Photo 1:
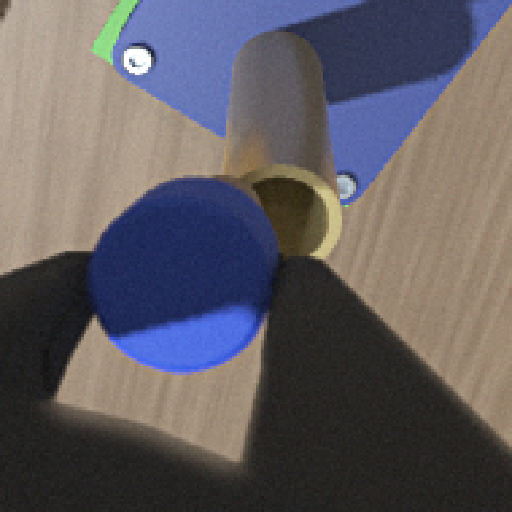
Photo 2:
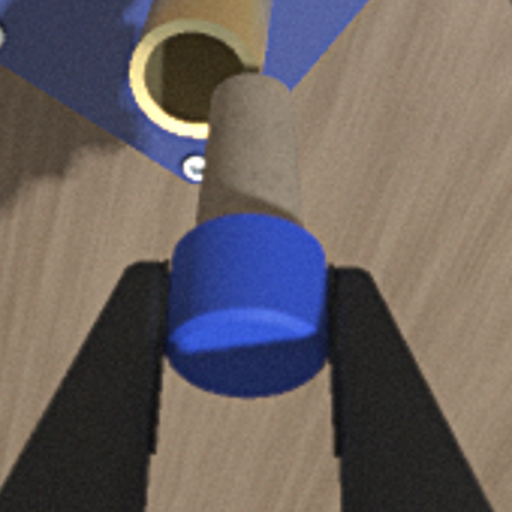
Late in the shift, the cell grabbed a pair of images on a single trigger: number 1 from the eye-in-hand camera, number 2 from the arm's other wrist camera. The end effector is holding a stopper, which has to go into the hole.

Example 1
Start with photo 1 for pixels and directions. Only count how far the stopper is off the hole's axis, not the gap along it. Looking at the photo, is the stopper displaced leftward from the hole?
Yes
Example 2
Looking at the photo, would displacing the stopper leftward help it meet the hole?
No
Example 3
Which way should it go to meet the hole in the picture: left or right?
Right
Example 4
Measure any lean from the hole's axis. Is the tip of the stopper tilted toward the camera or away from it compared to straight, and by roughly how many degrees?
Away from the camera, 16°
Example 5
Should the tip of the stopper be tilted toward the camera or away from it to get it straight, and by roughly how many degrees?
Toward the camera, 16°
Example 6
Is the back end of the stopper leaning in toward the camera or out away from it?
toward
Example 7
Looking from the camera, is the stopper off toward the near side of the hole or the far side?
Near side
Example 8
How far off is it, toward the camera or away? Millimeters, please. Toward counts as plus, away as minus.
+1.9 mm
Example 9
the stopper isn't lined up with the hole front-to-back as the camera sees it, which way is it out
forward, toward the camera
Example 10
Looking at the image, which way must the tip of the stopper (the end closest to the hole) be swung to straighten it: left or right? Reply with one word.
left
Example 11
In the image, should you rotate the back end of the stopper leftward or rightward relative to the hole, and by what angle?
Rightward, 4°
